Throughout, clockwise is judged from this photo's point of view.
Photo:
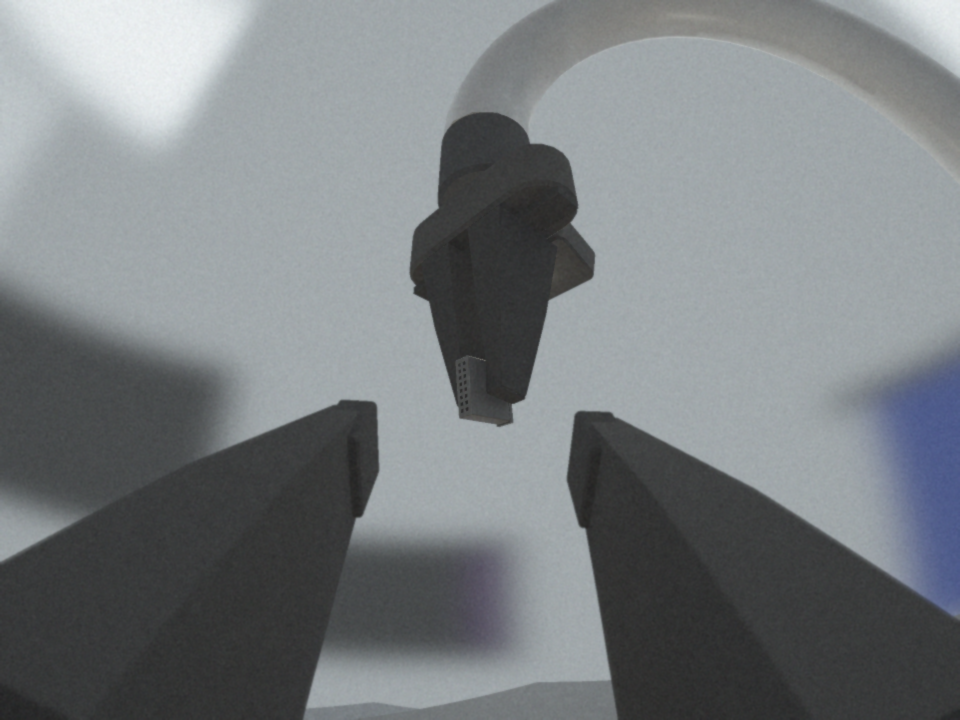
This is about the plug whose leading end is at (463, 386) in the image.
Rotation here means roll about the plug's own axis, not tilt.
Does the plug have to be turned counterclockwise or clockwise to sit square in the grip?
counterclockwise
